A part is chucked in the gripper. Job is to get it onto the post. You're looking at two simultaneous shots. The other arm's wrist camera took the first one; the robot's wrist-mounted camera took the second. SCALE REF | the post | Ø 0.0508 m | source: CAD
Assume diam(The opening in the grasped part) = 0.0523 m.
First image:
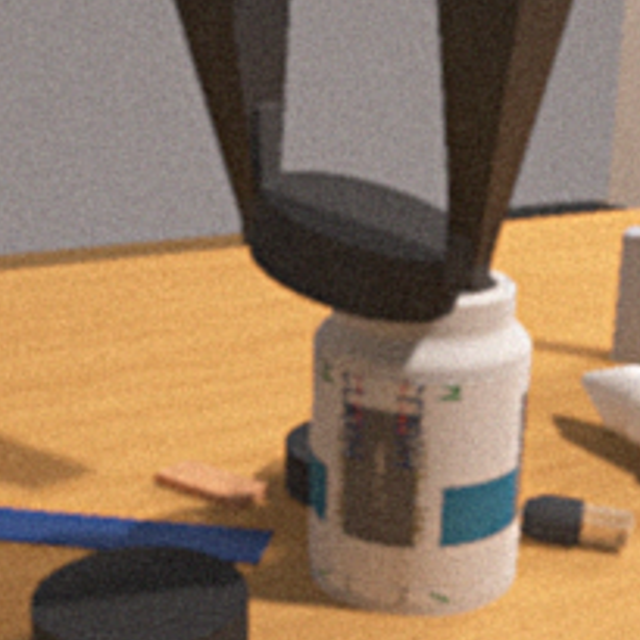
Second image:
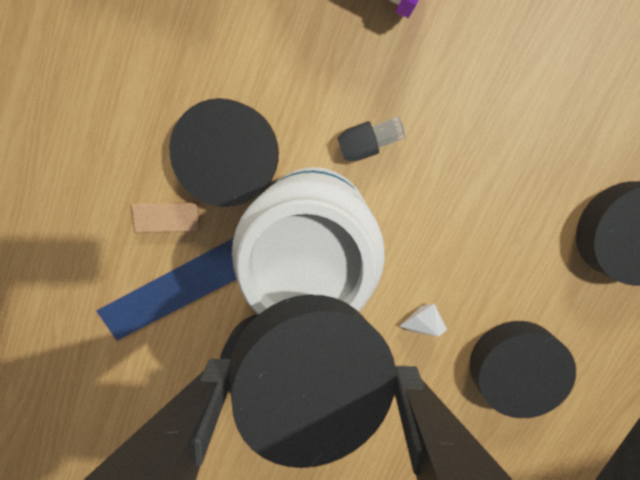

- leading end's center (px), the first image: (352, 273)
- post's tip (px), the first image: (423, 279)
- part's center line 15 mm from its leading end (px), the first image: (369, 219)
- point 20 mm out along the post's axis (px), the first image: (426, 208)
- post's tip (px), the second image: (305, 270)
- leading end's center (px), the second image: (306, 366)
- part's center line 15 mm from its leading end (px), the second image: (316, 389)
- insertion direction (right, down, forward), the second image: [0.03, -0.23, 0.97]
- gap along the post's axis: 7.8 mm
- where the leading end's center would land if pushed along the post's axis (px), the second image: (307, 355)
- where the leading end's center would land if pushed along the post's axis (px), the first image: (352, 303)

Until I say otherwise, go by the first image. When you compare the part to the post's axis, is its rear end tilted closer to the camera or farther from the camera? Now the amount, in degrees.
closer, 7.3°

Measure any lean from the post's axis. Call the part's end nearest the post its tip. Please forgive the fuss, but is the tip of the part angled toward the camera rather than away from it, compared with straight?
No

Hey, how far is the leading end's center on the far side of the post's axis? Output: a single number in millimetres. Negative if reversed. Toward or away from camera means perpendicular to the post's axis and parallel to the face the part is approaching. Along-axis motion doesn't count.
-28.0

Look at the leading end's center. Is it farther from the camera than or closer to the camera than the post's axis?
closer

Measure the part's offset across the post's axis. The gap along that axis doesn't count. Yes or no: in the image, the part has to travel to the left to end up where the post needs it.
No

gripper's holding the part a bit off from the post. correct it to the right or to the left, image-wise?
to the right

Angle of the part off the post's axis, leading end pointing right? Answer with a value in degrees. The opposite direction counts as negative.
-14.6

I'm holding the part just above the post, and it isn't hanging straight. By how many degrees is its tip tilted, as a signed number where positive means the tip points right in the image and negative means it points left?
-14.6°
